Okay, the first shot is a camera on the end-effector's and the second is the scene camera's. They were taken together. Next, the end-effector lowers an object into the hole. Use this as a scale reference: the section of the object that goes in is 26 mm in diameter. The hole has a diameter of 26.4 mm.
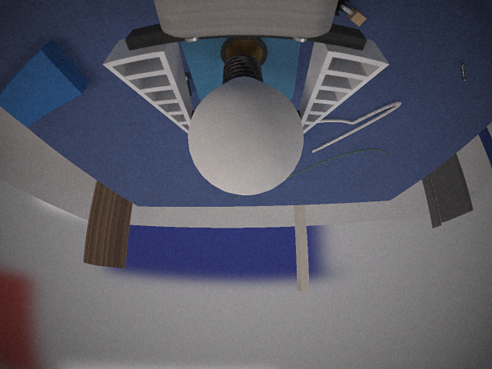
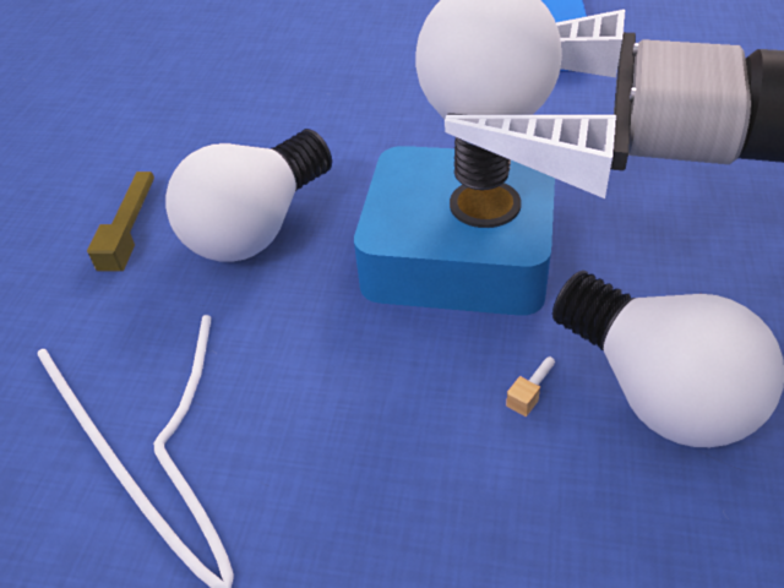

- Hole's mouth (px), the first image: (244, 54)
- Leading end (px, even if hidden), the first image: (242, 68)
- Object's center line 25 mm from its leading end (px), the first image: (243, 92)
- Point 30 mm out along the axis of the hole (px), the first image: (243, 79)
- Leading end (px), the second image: (481, 173)
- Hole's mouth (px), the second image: (485, 201)
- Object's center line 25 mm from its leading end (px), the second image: (484, 128)
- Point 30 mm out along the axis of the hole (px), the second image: (487, 148)
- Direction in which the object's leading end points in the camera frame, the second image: [0.05, 0.66, 0.75]
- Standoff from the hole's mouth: 15 mm
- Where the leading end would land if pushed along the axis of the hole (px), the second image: (480, 199)
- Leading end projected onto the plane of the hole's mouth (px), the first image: (242, 56)
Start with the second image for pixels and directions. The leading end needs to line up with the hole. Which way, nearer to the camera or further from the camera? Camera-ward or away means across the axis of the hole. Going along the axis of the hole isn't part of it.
Nearer
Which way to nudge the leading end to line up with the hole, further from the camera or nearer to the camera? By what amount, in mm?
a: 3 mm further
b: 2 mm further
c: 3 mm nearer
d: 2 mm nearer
d
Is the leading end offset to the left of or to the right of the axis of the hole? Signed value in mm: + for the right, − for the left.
-2
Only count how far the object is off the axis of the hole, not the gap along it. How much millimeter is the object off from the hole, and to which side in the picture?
2 mm to the left
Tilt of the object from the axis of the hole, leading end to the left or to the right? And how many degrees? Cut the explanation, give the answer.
1 deg left
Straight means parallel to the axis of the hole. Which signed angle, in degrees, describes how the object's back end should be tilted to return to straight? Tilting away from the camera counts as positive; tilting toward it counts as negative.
+3°
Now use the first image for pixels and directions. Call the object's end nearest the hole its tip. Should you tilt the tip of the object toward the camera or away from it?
toward
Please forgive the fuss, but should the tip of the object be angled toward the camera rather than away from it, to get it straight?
Yes
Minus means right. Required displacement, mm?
-1 mm
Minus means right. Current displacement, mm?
1 mm
